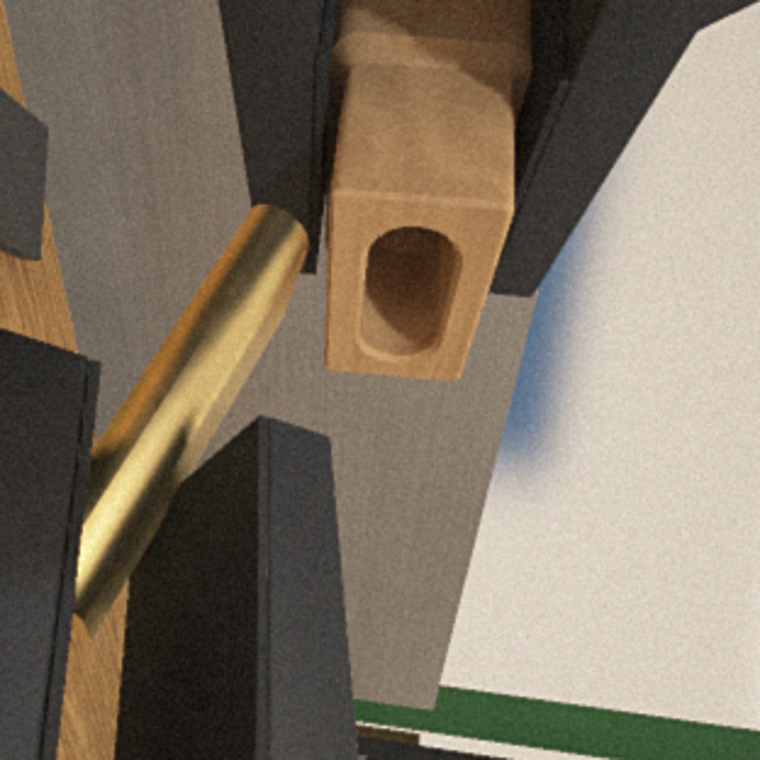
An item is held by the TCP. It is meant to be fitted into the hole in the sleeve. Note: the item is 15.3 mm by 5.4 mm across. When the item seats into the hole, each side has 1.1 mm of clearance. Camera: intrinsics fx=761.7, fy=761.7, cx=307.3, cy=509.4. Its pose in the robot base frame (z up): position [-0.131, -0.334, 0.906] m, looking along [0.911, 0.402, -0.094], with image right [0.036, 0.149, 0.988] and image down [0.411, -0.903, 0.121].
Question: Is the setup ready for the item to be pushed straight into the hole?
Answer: No. Tilt the item's back end 19° to the right, pivoting on its tip. Twist it 14° anticlockwise, as seen from its back end. Move the item 12.3 mm to the right and 4.0 mm further from the camera. Then guide it straight in.

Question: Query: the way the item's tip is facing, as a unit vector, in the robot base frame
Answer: [0.00, 0.96, 0.29]

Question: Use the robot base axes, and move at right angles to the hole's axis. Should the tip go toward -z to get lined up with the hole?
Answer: no

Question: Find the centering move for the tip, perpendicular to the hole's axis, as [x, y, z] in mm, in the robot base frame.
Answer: [5.0, 0.5, 11.9]

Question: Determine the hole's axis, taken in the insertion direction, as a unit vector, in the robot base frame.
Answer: [0.00, 1.00, -0.04]

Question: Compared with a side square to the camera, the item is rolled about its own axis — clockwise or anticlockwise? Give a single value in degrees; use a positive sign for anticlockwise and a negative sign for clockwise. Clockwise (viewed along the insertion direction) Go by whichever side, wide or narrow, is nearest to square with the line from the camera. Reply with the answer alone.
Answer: 9

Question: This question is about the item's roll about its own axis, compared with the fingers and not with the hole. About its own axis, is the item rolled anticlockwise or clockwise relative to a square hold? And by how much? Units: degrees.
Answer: anticlockwise, 23°
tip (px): (267, 269)
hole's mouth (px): (404, 302)
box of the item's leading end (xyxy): [232, 205, 308, 321]
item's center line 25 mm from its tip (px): (114, 514)
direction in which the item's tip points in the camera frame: [0.43, -0.83, 0.35]
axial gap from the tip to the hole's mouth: 1.5 mm
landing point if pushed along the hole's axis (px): (269, 255)
